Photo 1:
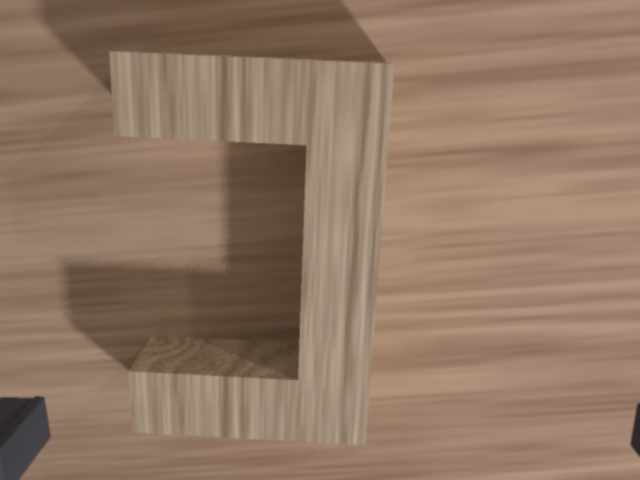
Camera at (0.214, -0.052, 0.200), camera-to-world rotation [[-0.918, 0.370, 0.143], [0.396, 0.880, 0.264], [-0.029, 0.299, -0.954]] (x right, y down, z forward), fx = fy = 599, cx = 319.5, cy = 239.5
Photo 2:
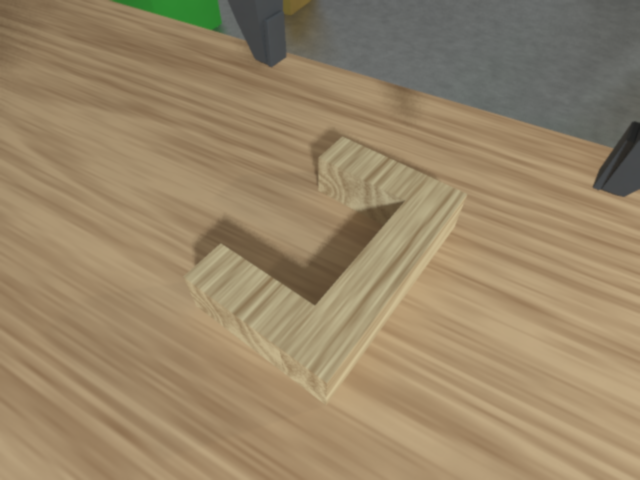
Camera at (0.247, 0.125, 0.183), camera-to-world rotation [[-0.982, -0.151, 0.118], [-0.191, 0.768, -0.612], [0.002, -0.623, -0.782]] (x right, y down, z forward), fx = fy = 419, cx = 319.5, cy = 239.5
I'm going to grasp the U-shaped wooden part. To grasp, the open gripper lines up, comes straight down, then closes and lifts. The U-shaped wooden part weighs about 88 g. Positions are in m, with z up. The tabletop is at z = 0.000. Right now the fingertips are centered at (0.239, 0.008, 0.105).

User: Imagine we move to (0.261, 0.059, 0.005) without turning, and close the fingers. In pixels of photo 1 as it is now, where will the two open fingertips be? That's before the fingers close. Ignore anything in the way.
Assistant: (194, 390) and (483, 394)

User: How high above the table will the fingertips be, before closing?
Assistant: 0.005 m

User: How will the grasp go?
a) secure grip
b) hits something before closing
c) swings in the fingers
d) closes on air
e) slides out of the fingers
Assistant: b

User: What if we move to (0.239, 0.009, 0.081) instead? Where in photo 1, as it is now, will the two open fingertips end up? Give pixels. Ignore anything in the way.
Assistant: (100, 360) and (583, 364)
